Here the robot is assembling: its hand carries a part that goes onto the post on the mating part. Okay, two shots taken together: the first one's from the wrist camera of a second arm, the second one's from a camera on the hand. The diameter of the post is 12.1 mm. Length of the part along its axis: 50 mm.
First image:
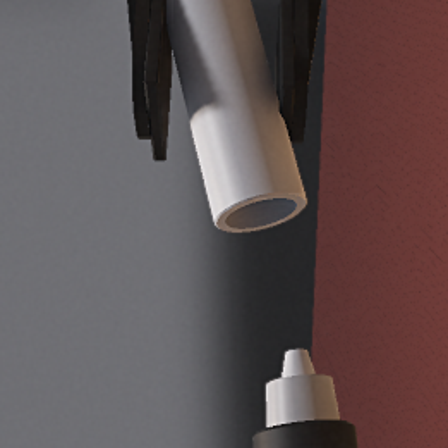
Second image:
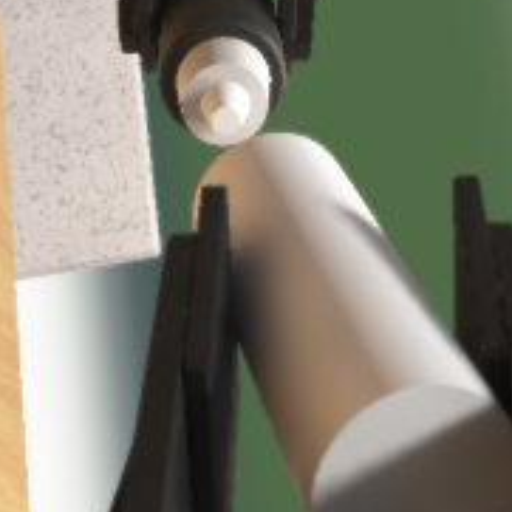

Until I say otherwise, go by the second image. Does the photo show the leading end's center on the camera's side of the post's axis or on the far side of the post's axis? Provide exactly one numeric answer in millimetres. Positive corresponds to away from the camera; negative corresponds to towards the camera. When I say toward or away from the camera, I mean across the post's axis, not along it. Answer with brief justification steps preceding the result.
The second image: leading end at (270, 206), post at (226, 121)
The first image: leading end at (261, 213), post at (296, 351)
Let g be the gap along the axis, d the offset away from the second image's camera, and s the offset to the right in the second image
s ≈ 3.9 mm
In the second image it looks 9.2 mm out along the axis: 0.4 g + 0.92 d - 0.02 s = 9.2
In the first image it looks 24.3 mm out along the axis: 0.97 g - 0.24 d + 0.03 s = 24.3
Solving: g = 24.8 mm, d = -0.7 mm
Final answer: -0.7
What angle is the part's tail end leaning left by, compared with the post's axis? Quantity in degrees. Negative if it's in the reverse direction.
-9
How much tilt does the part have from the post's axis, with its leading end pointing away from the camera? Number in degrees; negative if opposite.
+1
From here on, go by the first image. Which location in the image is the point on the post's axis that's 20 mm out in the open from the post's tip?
(285, 239)
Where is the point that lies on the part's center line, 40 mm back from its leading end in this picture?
(210, 20)
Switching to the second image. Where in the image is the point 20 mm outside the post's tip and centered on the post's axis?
(232, 195)
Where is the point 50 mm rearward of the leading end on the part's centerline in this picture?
(417, 486)
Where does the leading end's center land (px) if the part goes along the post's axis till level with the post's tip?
(257, 112)
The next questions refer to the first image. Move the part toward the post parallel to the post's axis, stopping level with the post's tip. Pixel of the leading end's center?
(273, 352)
